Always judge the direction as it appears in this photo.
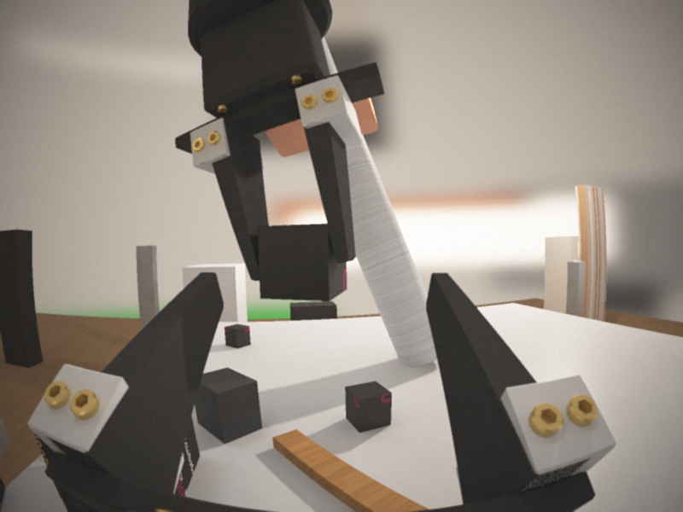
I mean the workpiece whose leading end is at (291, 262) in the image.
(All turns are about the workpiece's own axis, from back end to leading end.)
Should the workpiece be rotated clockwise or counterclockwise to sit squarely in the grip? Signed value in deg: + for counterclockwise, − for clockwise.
11
